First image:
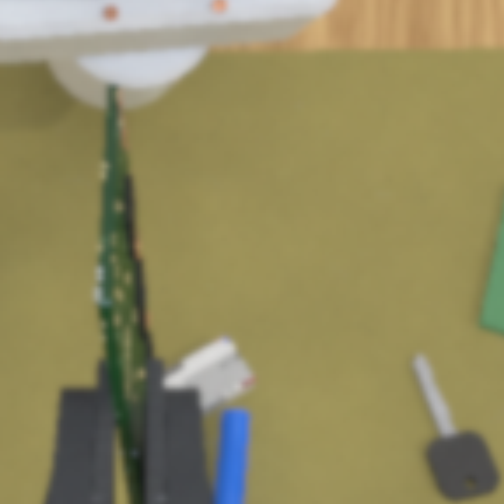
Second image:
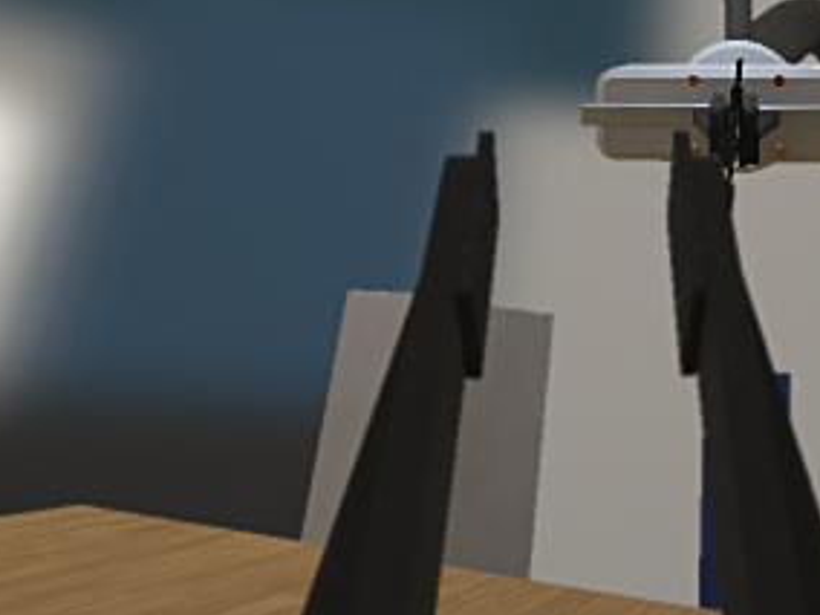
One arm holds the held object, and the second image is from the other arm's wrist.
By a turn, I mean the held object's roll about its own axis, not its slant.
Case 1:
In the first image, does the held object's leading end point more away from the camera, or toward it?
away
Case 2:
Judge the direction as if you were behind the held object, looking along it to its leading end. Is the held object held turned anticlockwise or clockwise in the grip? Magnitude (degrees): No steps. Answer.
anticlockwise, 6 deg
